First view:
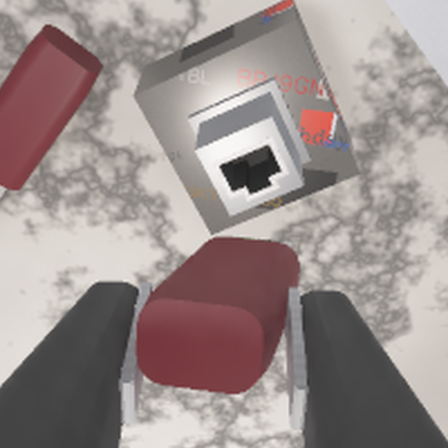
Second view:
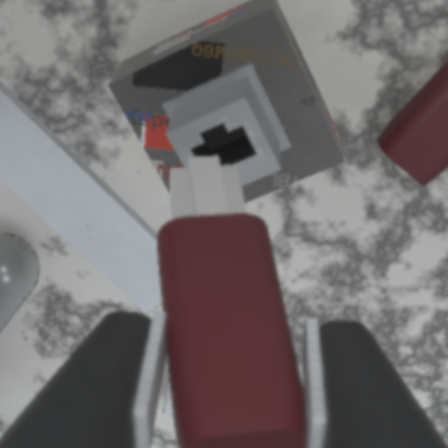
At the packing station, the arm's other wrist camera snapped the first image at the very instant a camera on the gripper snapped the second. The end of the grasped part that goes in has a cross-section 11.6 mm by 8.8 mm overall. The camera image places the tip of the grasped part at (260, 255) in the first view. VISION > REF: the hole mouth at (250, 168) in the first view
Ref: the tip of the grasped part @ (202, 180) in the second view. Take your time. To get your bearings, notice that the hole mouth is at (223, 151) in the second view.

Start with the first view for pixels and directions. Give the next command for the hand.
Swing the grasped part's tail end 9° to the right and 18° away from the viewer, pivoting on its tip. Roll it 28° anticlockwise, as seen from its tail end. Shift the grasped part 2.1 mm to the left and 5.5 mm toward the viewer. Then push it straight in.
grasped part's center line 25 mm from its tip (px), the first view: (238, 288)
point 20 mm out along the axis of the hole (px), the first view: (250, 210)
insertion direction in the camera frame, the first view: [-0.01, -0.56, 0.83]
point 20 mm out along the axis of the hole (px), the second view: (218, 190)
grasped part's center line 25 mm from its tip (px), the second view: (219, 287)
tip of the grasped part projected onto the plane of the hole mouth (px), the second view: (213, 126)
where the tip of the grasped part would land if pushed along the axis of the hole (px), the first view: (259, 191)
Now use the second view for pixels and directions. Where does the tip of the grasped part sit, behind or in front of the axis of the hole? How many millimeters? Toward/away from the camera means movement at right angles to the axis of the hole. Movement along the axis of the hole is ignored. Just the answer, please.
5.1 mm in front
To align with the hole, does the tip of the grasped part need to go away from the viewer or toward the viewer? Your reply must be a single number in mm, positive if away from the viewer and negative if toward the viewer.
5.1
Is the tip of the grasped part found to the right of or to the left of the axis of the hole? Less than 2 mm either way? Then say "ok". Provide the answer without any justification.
left
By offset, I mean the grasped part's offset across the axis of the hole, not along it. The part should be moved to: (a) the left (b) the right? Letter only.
b
